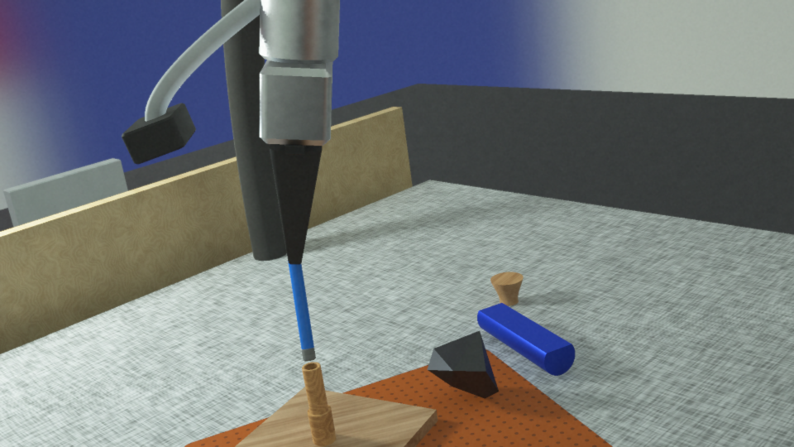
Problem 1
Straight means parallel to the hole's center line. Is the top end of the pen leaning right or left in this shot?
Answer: Right.
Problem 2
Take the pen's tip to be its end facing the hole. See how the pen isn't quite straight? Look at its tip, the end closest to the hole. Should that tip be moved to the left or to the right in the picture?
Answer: Right
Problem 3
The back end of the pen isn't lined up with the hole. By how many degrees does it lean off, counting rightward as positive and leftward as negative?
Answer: +2°
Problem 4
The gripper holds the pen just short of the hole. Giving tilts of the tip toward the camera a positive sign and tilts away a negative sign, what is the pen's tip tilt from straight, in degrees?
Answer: +20°
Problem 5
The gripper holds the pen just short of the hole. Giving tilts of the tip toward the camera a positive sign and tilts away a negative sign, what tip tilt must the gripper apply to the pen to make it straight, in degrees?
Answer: -20°
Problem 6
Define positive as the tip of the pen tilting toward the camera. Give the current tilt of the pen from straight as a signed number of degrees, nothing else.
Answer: 20
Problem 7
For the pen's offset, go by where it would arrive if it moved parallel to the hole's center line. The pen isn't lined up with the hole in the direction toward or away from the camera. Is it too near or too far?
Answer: Too near
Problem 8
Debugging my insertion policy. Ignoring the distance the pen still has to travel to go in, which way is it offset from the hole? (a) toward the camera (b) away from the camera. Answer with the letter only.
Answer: a
